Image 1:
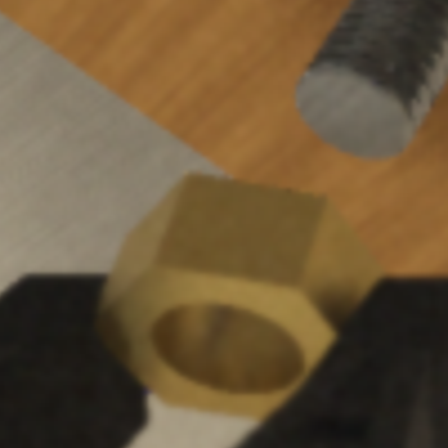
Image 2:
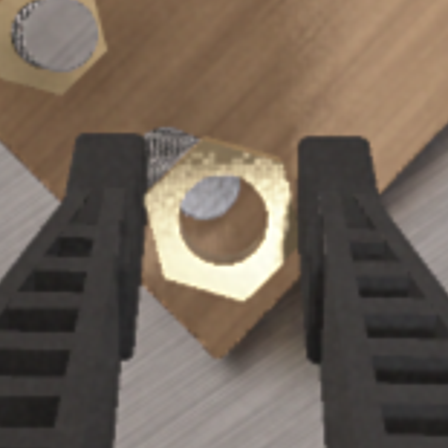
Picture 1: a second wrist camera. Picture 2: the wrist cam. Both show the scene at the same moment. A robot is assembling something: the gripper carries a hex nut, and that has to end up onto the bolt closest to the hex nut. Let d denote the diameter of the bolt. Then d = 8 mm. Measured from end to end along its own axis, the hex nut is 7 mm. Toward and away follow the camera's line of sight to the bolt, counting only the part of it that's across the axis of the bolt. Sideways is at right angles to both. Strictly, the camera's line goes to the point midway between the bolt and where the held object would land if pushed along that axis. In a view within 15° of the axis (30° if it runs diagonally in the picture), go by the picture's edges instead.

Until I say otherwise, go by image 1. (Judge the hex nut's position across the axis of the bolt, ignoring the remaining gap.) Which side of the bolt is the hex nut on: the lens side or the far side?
the lens side
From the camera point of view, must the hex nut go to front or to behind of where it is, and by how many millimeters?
To behind, 1.5 mm
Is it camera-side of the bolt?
Yes.
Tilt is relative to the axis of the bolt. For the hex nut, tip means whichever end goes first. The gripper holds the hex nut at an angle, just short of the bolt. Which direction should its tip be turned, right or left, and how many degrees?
Right, 10 degrees
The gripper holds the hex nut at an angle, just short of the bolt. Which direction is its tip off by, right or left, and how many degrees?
Left, 10 degrees
